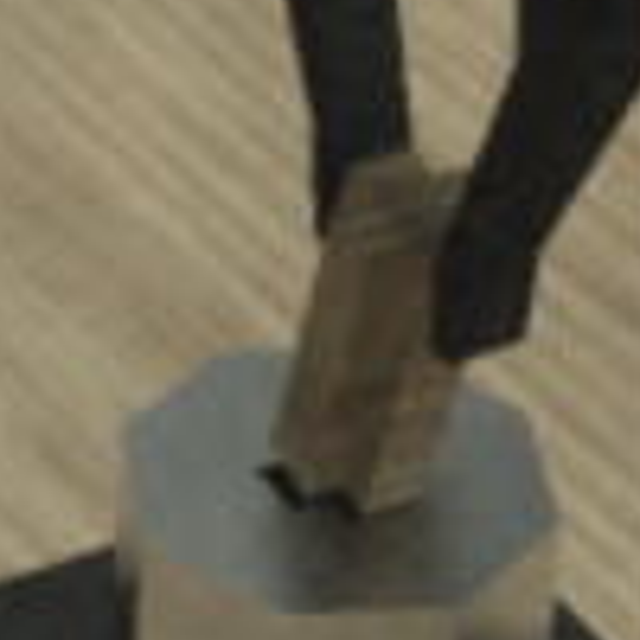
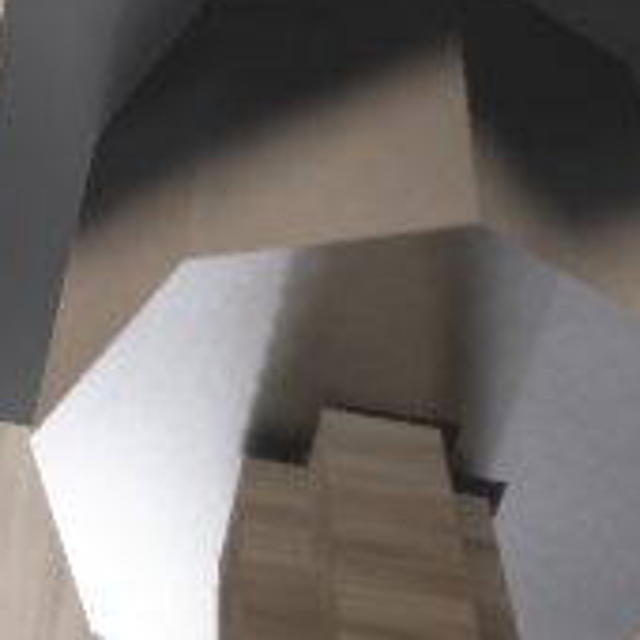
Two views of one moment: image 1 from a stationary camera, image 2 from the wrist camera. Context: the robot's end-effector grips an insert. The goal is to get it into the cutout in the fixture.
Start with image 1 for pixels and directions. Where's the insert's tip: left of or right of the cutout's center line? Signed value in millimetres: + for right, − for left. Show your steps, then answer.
Tip at [352, 451], cutout at [340, 469]
Gap along the axis ≈ 2.4 mm
Pushed straight in, it lands at [351, 465]
Its miss has a component of 10.9 px right
Scale that way ≈ 7.81 px/mm
Offset = 10.9 / 7.81 = 1.4 mm
Final answer: 1.4
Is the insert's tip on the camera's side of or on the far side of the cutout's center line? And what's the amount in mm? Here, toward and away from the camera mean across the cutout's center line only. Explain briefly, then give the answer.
Image 1: tip at [352, 451], cutout at [340, 469]
Image 2: tip at [352, 525], cutout at [372, 504]
Let g be the gap along the axis, d the offset away from image 1's camera, and s the offset to the right in image 1
s ≈ 1.4 mm
In image 1 it looks 2.5 mm out along the axis: 0.78 g + 0.62 d = 2.5
In image 2 it looks -1.6 mm across the axis (right is positive): -0.75 d - 0.66 s = -1.6
Solving: g = 2.5 mm, d = 0.9 mm
Final answer: 0.9 mm to the far side
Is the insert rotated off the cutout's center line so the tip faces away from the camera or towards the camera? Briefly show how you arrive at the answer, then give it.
Tip at [352, 451]
30 mm back along its center line: [396, 301]
If it were straight, that would be at [365, 264]
The difference has a component of 28.7 px towards the camera
At about 4.75 px/mm, that's 28.7 / 4.75 = 6.0 mm
Its rear end leans asin(6.0 / 30) = 12° that way, so its tip points away from the camera
Final answer: Away
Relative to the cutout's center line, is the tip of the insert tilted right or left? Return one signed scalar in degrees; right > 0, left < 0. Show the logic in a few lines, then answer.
Tip at [352, 451]
30 mm back along its center line: [396, 301]
If it were straight, that would be at [365, 264]
The difference has a component of 32.7 px right
At about 8.03 px/mm, that's 32.7 / 8.03 = 4.1 mm
Its rear end leans asin(4.1 / 30) = 8° that way, so its tip points left
Final answer: -8
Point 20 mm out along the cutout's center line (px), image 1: [349, 345]
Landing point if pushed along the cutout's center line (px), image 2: [352, 500]
